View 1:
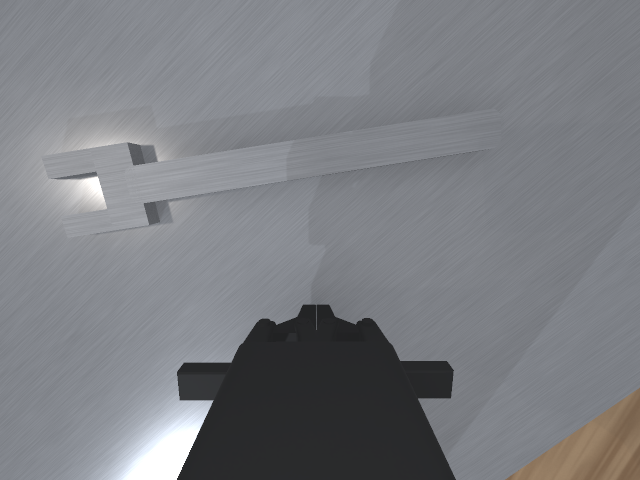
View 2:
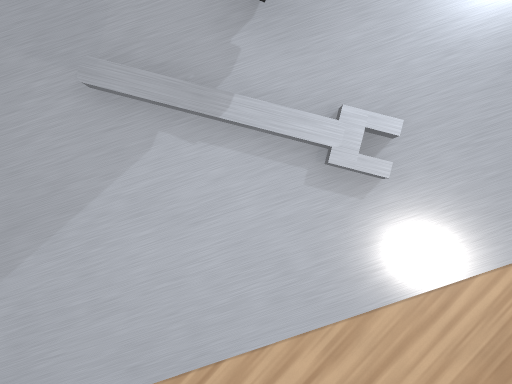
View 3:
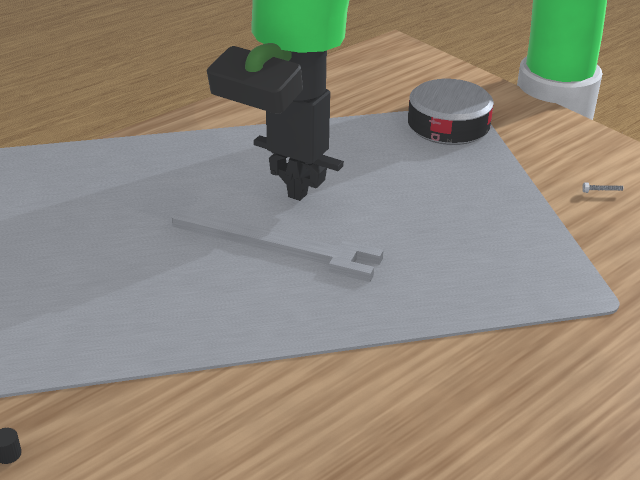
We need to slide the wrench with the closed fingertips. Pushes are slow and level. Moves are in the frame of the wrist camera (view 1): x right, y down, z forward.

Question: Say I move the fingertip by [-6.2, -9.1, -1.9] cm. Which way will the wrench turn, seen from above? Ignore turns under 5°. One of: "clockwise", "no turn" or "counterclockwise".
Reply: clockwise

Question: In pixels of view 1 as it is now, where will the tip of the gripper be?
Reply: [164, 108]

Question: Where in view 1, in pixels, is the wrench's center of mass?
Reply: [256, 166]
